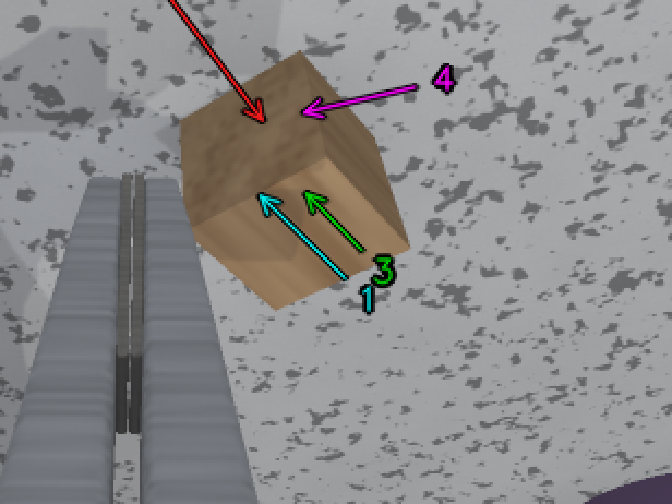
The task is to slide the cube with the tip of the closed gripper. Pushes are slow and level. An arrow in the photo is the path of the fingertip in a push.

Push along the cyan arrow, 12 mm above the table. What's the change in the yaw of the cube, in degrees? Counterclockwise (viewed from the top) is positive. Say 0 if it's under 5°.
-40
